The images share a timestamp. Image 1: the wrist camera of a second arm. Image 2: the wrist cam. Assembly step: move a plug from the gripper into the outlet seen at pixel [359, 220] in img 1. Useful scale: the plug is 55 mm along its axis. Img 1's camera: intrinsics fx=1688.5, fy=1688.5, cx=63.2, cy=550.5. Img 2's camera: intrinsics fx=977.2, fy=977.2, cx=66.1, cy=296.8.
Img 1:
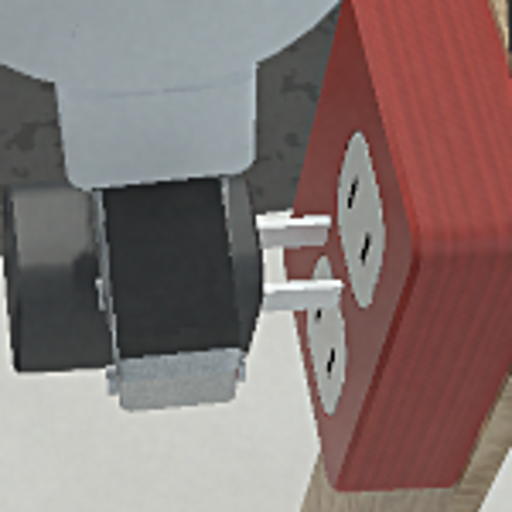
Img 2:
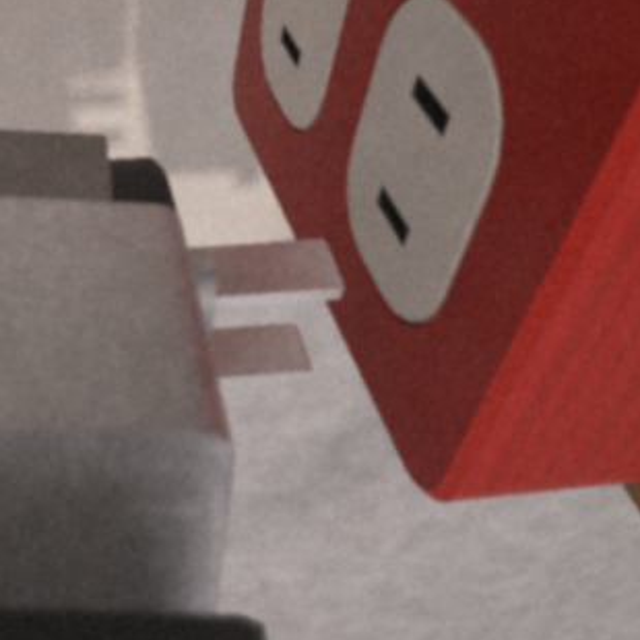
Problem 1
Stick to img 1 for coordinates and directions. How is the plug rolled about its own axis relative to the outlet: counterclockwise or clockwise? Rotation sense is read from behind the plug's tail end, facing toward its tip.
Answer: Clockwise
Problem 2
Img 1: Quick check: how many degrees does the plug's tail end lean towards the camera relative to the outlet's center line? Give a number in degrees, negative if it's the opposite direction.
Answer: 0
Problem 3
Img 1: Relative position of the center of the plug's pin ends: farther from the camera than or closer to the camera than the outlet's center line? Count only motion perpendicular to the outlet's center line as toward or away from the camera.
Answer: Closer
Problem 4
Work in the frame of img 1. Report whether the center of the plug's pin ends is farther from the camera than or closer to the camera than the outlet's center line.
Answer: Closer
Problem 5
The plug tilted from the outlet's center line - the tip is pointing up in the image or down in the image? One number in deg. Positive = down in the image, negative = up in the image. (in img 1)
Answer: -1
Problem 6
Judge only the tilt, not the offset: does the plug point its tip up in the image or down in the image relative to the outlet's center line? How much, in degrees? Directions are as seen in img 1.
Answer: 1° up
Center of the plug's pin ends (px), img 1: (334, 261)
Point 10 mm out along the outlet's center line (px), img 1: (303, 222)
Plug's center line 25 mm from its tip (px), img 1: (187, 270)
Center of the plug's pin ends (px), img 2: (318, 311)
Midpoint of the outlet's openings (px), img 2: (410, 162)
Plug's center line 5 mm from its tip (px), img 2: (269, 314)
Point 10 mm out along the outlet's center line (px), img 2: (308, 168)
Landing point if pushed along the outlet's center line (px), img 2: (394, 305)
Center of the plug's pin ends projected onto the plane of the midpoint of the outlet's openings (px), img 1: (379, 259)
